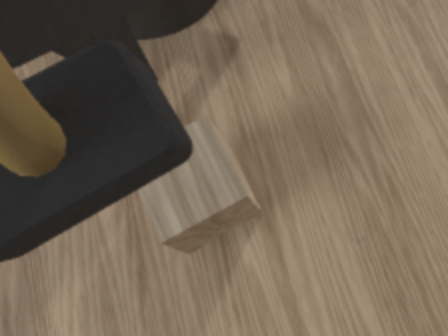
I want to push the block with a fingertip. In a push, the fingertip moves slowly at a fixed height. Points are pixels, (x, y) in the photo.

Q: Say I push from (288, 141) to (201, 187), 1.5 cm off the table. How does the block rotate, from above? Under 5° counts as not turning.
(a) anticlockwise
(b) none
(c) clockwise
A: b

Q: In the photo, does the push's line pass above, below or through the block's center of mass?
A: Through it

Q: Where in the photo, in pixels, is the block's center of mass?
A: (197, 186)

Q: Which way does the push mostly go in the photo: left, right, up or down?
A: left
